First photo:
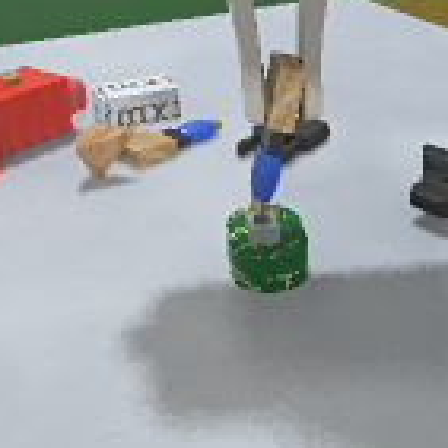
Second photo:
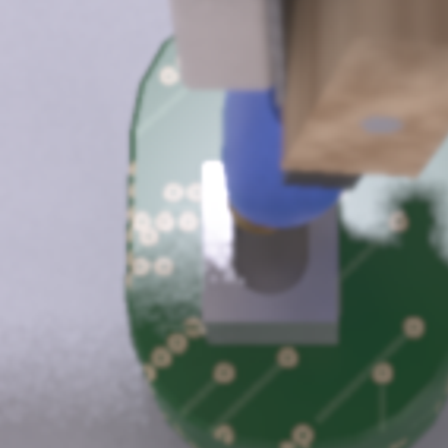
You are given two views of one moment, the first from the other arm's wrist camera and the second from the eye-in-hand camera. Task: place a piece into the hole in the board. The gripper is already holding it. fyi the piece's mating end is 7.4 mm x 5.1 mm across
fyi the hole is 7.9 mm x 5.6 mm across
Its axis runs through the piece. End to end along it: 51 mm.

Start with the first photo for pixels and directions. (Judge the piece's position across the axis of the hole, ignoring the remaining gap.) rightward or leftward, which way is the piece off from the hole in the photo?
leftward
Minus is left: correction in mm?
1.1 mm
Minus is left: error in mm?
-1.1 mm
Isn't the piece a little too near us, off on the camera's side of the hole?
No
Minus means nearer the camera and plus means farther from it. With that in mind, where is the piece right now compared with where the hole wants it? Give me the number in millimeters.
+3.5 mm
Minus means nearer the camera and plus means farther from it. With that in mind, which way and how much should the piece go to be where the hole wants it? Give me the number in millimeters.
-3.5 mm
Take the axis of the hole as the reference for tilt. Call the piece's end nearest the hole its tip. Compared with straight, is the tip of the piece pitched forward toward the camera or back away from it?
The tip is pitched forward toward the camera.
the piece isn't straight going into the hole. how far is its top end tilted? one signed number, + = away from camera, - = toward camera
+2.1°
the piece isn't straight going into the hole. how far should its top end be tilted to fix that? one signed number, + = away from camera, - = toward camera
-2.1°
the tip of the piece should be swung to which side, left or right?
right
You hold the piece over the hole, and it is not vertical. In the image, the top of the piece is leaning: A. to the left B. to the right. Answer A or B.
B
